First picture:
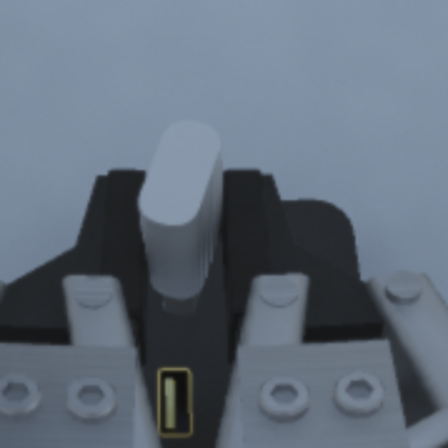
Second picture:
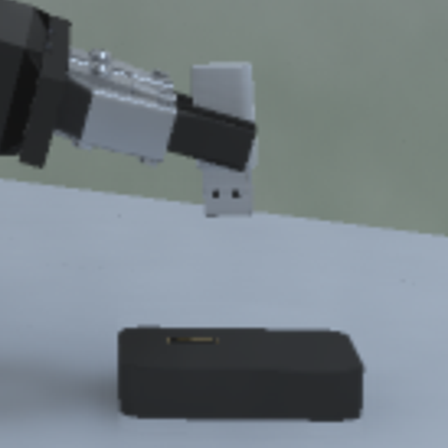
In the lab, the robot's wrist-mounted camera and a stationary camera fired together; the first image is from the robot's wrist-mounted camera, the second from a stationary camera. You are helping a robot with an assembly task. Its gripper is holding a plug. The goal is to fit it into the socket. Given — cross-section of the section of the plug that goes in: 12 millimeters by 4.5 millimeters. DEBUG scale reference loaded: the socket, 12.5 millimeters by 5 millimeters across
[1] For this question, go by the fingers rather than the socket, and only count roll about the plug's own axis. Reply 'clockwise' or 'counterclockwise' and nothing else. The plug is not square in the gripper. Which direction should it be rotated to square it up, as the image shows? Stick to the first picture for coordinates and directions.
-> counterclockwise
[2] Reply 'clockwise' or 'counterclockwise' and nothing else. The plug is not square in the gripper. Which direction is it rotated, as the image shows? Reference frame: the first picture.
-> clockwise
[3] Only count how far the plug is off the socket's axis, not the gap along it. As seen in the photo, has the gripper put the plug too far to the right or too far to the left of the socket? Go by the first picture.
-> It has put it too far to the right.
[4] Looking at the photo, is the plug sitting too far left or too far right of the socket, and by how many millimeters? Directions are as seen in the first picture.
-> Too far right, 4.2 mm
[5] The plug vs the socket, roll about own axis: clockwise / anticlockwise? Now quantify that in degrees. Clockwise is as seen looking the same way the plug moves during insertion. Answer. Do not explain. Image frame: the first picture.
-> Clockwise, 19°
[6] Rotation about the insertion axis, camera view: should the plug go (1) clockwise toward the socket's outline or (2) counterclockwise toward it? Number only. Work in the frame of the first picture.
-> 2
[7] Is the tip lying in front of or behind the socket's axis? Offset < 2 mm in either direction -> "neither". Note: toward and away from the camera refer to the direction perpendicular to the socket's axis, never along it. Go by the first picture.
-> Behind
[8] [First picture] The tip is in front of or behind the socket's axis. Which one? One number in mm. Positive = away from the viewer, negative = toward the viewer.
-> 8.3
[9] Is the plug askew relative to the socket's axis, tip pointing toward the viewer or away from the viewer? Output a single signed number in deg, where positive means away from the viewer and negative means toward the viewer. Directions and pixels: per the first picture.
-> 5
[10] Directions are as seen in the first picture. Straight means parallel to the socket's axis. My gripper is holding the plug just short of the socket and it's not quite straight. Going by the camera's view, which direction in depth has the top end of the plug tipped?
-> Toward the camera
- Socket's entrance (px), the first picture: (174, 402)
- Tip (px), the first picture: (189, 280)
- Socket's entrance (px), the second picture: (192, 340)
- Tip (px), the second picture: (229, 215)
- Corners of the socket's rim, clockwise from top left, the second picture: (168, 338), (215, 338), (216, 342), (168, 342)
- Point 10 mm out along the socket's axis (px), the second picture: (193, 302)
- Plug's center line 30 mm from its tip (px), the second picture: (222, 95)
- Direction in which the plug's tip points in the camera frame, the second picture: [0.05, 0.94, 0.35]
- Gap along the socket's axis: 33.1 mm
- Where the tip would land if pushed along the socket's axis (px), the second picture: (225, 343)
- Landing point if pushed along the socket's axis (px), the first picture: (194, 358)
